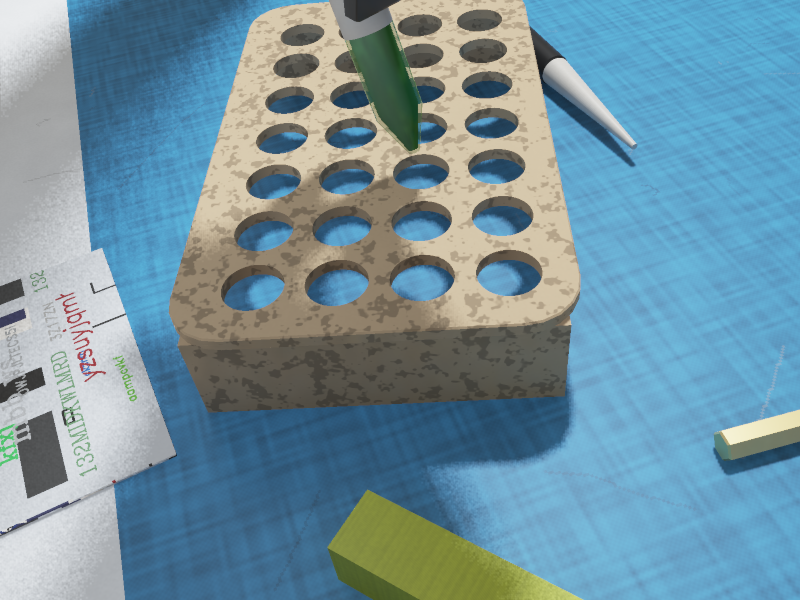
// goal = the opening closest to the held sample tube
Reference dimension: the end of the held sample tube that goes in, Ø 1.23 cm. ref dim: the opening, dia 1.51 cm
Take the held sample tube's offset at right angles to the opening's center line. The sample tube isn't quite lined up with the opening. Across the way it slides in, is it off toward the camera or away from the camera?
toward
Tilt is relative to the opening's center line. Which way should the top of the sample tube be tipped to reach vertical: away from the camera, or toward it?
toward
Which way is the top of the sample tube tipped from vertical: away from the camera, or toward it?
away
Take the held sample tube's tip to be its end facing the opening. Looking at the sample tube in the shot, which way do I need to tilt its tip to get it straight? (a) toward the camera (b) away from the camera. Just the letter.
b
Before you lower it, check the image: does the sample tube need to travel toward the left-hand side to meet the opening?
No
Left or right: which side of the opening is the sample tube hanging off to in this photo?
left
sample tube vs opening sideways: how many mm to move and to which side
1.3 mm, right
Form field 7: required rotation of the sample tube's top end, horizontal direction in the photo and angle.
Right, 14°
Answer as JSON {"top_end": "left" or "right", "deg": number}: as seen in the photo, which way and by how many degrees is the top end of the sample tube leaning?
{"top_end": "left", "deg": 14}
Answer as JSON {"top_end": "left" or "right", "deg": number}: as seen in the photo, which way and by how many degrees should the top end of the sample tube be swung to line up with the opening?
{"top_end": "right", "deg": 14}
